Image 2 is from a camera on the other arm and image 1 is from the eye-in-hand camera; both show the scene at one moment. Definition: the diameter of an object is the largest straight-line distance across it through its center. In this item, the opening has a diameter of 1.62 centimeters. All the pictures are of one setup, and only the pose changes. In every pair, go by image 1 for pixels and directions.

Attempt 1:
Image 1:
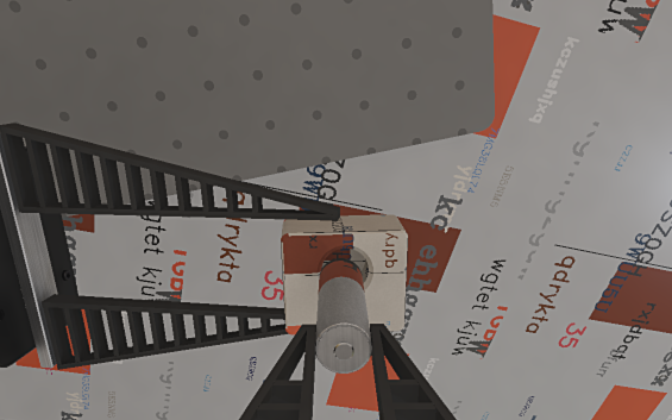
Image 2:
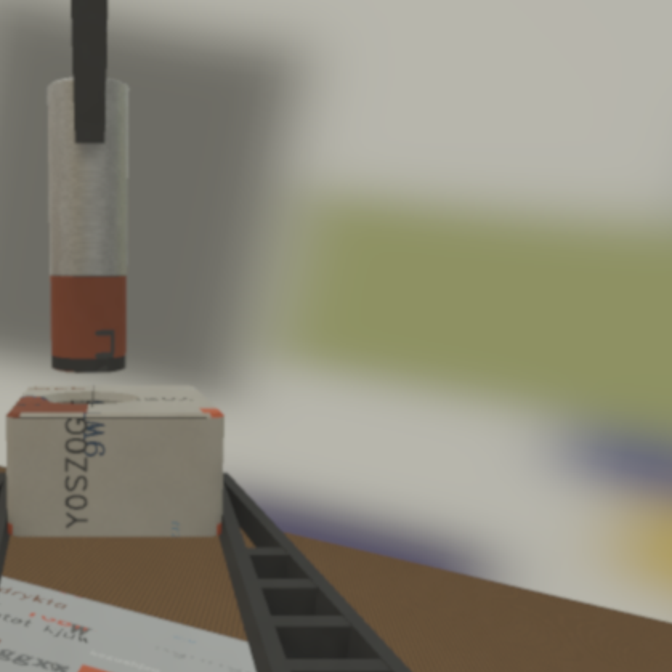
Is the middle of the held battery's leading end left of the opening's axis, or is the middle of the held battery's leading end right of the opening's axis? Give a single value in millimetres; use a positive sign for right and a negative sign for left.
-1.9
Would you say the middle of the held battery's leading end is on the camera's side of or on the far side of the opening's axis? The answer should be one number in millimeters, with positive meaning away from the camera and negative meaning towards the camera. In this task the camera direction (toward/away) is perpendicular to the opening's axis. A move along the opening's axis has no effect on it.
-0.4

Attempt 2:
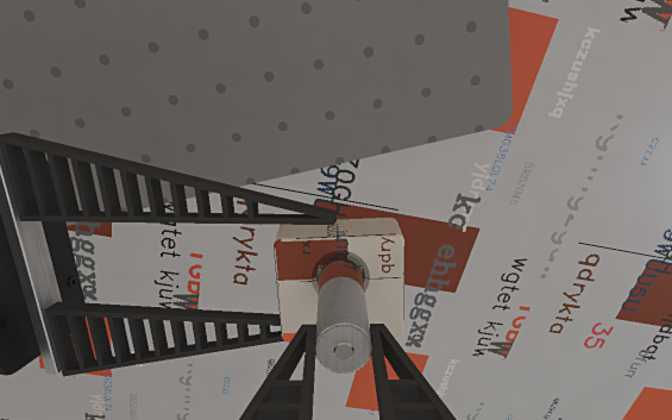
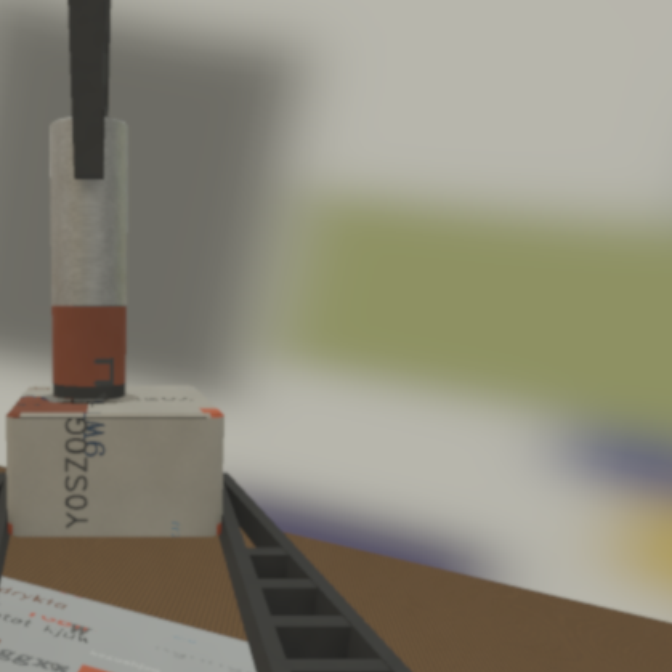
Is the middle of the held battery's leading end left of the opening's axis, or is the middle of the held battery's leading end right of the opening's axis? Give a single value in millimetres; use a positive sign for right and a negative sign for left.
0.0
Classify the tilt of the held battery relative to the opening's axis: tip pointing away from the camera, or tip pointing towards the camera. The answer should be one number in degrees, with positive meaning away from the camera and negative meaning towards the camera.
0
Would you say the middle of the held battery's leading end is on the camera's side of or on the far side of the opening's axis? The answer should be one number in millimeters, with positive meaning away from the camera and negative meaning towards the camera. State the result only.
0.0

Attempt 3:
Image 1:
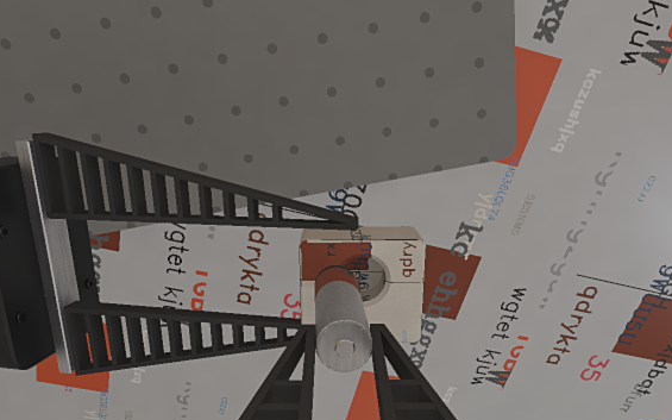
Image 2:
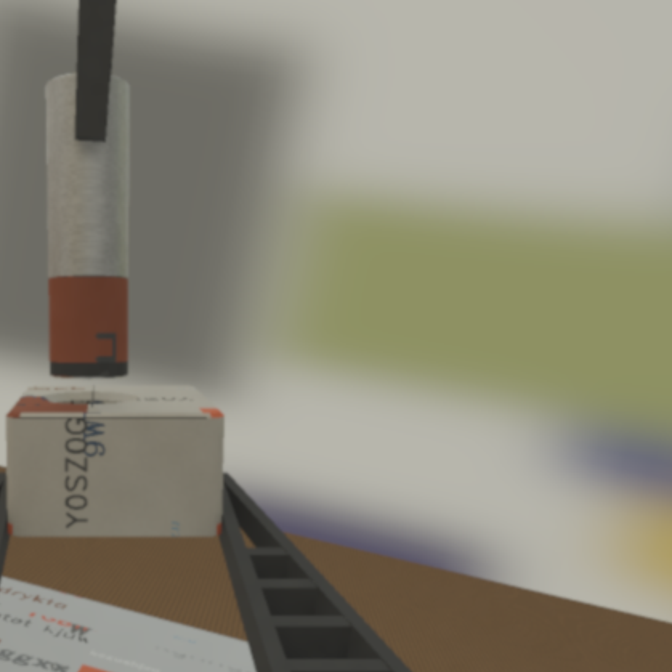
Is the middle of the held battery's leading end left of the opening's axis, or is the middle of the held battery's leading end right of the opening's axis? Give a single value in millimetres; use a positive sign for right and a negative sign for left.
-9.0

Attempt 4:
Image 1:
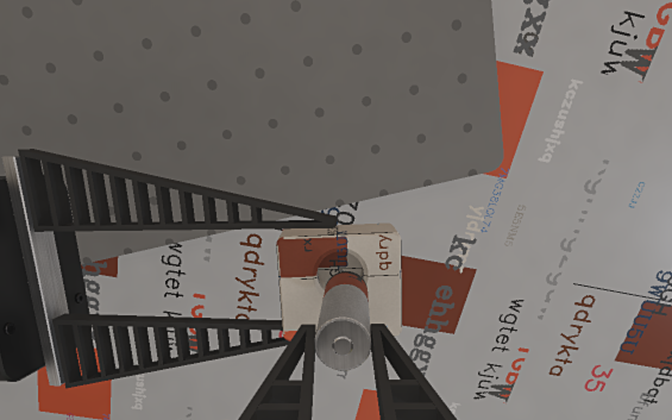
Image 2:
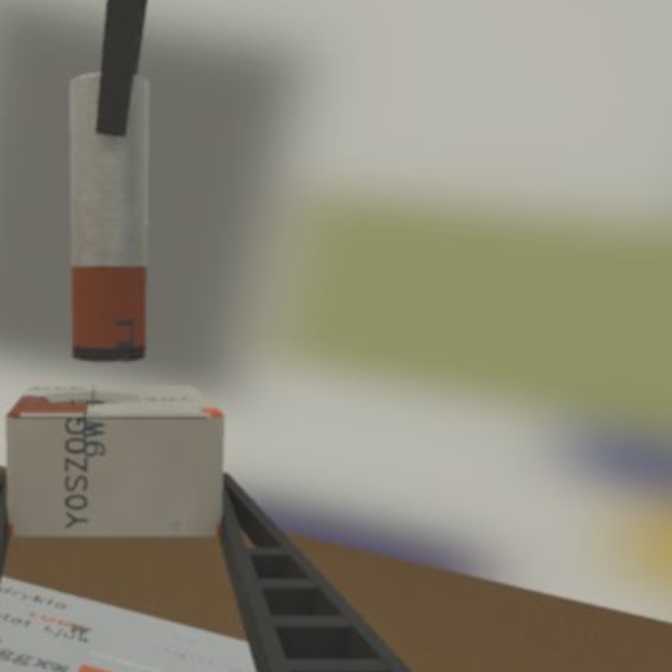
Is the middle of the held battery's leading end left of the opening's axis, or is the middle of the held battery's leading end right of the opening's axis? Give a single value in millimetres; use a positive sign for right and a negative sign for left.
1.8
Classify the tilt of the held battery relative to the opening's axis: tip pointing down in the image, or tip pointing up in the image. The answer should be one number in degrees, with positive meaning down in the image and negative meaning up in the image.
0
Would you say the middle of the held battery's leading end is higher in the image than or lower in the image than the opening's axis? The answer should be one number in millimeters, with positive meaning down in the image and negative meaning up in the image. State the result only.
3.7

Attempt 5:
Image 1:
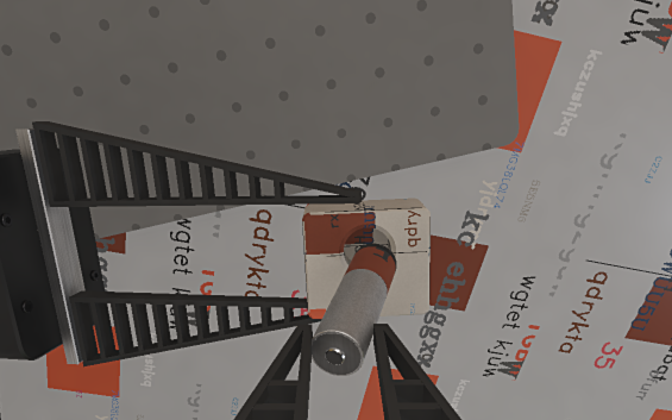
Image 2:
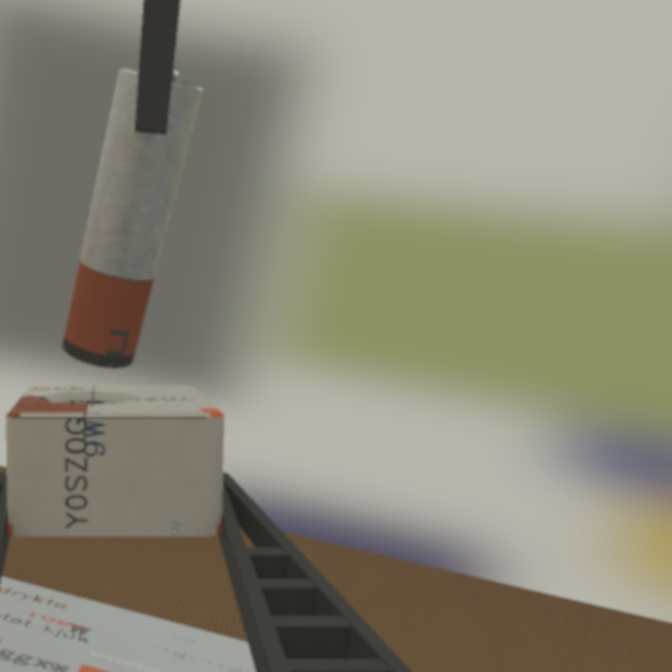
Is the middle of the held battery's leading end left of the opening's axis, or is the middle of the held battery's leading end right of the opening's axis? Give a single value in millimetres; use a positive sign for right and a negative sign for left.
1.9
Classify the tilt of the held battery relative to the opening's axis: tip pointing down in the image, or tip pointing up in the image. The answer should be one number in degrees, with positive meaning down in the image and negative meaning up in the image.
-13
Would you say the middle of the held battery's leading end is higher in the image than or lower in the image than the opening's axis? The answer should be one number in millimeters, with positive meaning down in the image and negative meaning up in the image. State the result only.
1.5

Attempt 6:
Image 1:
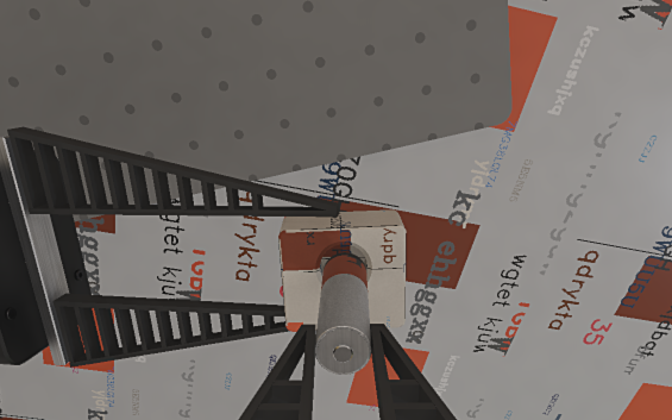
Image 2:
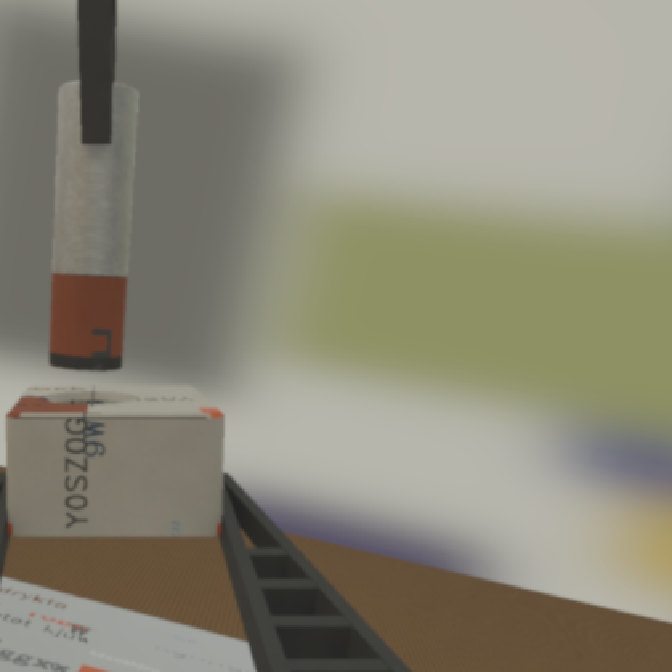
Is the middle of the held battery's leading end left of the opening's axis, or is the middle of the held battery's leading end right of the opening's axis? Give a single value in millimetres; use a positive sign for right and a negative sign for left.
0.3
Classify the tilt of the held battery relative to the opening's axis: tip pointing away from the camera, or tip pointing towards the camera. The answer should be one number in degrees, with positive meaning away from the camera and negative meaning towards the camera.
-3
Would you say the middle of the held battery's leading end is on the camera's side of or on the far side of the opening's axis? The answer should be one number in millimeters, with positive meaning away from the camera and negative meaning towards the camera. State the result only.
-0.8
